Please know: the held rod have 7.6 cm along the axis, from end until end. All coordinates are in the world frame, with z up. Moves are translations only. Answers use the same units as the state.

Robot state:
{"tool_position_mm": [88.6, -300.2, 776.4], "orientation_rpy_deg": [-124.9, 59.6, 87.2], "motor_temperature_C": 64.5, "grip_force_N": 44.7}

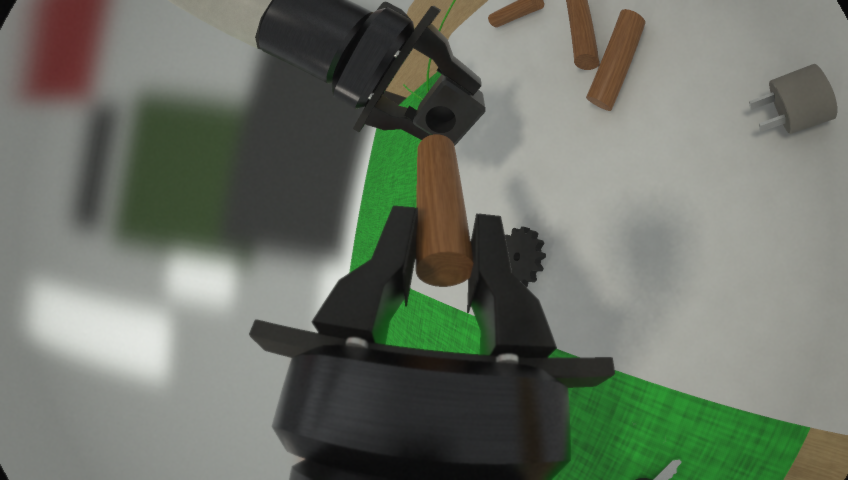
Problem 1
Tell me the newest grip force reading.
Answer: 44.7 N
